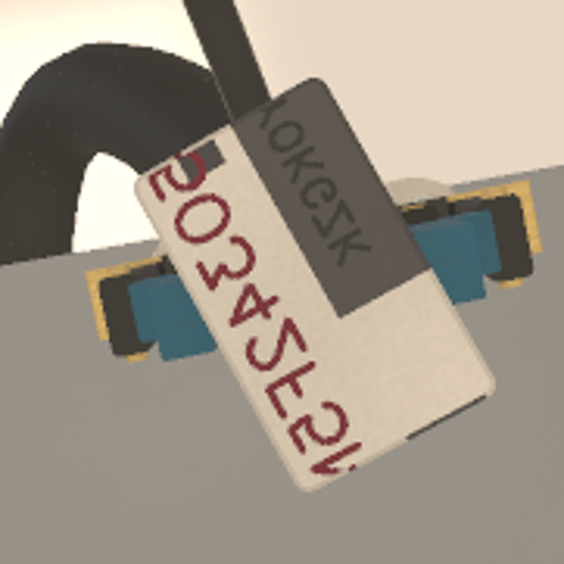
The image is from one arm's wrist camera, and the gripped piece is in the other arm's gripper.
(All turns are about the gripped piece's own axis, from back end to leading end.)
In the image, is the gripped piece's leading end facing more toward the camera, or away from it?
toward
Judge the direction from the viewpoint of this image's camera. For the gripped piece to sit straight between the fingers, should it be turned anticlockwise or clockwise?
clockwise
